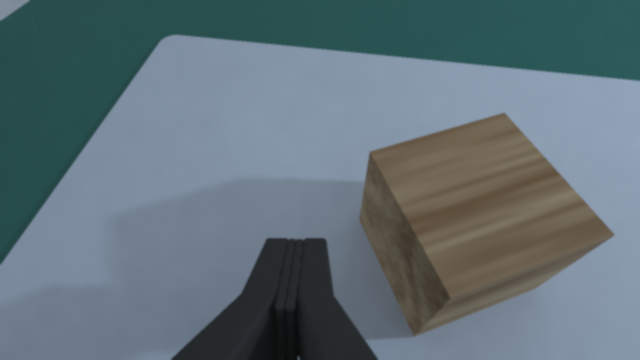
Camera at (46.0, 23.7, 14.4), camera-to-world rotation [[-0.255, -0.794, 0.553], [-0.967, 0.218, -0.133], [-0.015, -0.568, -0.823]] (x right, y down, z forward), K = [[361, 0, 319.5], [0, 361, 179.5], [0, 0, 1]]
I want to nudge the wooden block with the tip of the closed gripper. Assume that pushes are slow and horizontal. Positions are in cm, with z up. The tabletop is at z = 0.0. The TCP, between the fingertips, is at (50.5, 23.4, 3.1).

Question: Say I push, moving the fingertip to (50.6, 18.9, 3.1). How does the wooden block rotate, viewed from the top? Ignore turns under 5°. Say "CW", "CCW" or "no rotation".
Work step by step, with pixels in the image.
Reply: The push goes from (296, 266) to (424, 230).
In the image, it goes mostly right.
The center of mass is at (458, 225). Projected to the push's height, it's at (464, 217).
The push's line passes through the center of mass.
Pushing right, through the center of mass, slides it with almost no turn.
Answer: no rotation

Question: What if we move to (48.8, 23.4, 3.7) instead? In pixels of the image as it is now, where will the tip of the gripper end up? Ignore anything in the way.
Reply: (308, 311)

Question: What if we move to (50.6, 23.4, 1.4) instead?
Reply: (299, 280)

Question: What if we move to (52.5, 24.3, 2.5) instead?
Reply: (263, 227)
